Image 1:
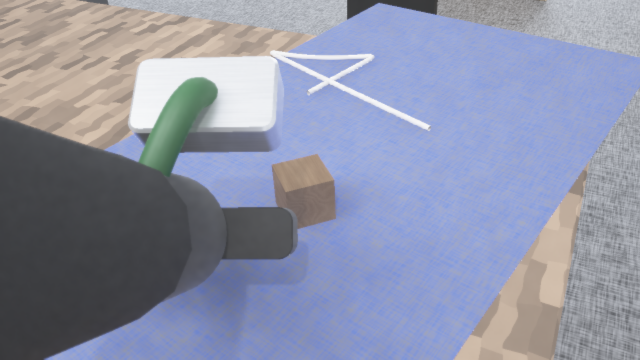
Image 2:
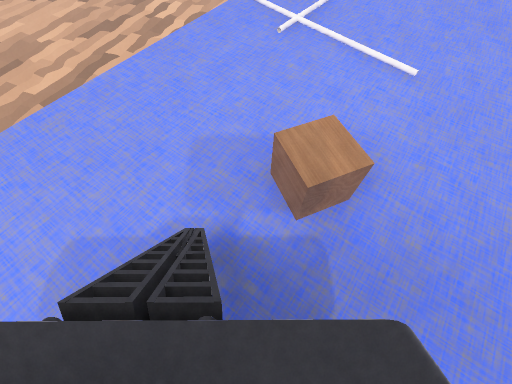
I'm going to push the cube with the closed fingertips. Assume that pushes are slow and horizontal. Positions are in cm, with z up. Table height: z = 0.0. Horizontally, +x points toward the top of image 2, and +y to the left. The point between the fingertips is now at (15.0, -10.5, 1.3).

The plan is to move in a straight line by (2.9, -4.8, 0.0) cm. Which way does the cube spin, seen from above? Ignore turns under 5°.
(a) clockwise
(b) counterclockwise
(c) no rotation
c

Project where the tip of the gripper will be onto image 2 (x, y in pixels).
(294, 183)

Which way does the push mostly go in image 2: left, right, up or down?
right

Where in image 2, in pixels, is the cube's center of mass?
(314, 168)

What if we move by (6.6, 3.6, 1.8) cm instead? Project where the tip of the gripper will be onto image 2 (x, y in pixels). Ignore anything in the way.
(138, 106)

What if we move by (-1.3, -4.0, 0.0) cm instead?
(283, 264)
